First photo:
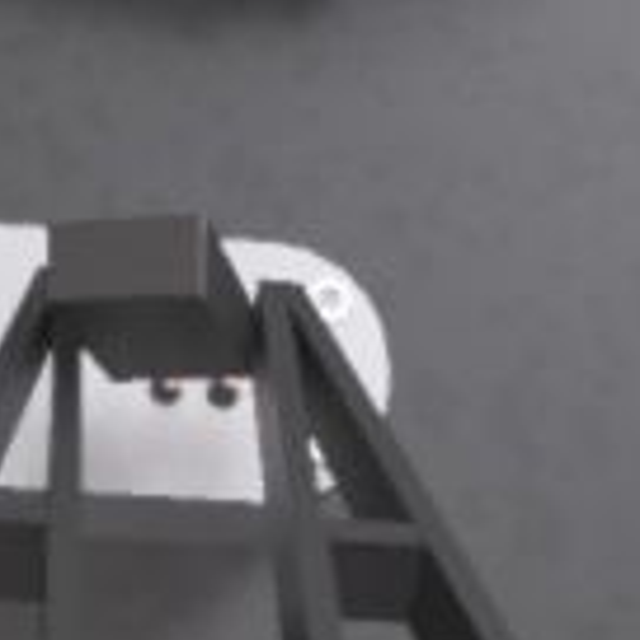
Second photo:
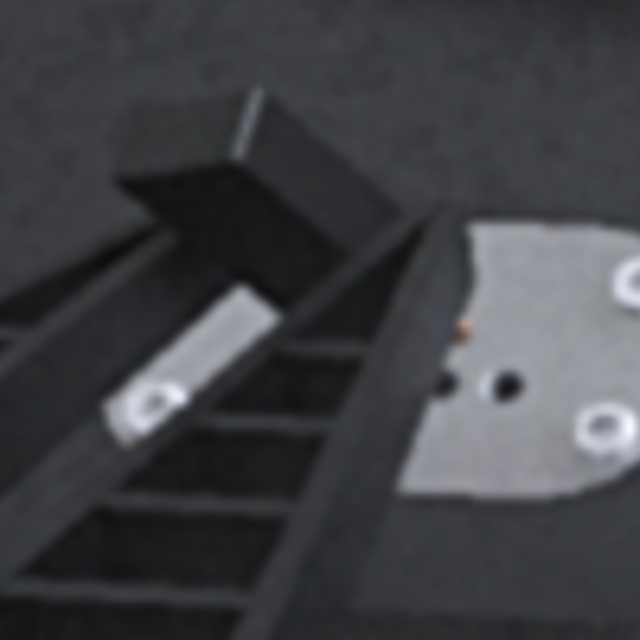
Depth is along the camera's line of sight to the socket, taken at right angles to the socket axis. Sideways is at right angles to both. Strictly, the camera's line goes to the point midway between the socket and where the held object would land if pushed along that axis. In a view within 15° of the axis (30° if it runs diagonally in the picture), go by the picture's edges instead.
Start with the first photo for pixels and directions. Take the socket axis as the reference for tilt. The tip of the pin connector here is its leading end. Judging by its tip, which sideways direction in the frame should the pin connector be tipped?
Left
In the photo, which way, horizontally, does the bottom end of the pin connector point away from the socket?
Right
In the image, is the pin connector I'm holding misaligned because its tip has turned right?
Yes
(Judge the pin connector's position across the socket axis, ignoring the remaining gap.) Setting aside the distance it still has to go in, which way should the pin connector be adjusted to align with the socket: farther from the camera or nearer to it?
Farther
